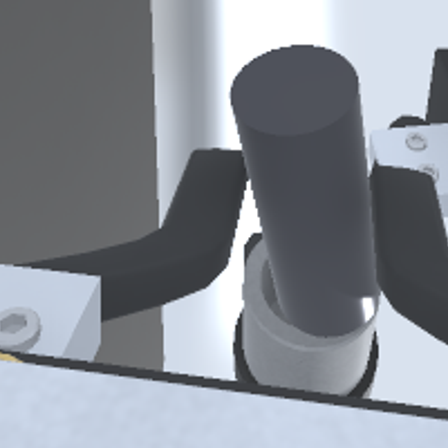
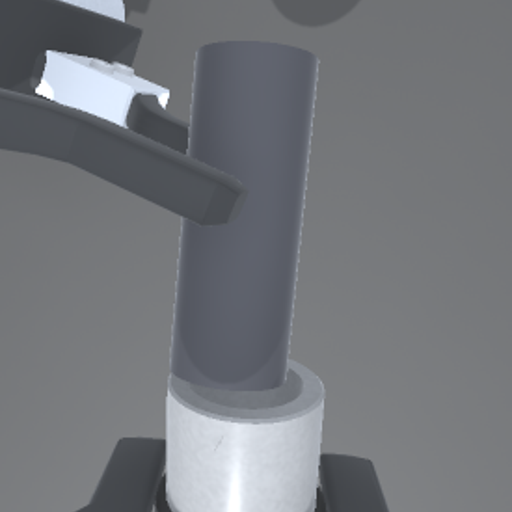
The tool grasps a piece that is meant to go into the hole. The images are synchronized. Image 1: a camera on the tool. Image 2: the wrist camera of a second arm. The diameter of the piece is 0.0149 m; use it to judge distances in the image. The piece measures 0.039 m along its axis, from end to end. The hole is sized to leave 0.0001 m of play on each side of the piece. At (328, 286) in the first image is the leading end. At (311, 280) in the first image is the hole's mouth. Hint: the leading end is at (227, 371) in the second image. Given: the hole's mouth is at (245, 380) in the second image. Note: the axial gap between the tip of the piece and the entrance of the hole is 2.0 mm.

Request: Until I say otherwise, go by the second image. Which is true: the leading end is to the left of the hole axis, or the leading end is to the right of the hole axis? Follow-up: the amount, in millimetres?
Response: 2 mm left

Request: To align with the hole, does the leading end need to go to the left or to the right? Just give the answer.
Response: Right

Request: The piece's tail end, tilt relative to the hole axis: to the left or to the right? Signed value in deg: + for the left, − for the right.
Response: -3

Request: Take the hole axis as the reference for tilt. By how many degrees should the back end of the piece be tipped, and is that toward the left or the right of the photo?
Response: 3°, toward the left.

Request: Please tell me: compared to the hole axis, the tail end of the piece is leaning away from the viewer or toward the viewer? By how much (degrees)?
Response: 9° away

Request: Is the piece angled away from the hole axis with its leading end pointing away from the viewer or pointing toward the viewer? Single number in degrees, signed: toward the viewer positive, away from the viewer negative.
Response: 9

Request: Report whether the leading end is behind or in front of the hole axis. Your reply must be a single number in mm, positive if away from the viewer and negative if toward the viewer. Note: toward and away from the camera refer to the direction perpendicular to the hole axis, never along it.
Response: -2

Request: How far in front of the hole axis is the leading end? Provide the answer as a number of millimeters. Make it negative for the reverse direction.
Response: 2
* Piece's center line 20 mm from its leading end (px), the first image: (312, 195)
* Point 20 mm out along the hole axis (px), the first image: (319, 194)
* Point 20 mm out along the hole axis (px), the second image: (252, 230)
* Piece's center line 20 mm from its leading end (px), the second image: (242, 214)
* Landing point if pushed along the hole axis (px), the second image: (226, 386)
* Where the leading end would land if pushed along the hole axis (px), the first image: (327, 294)

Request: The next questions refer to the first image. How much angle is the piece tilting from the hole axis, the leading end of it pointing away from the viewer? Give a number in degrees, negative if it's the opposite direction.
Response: 0
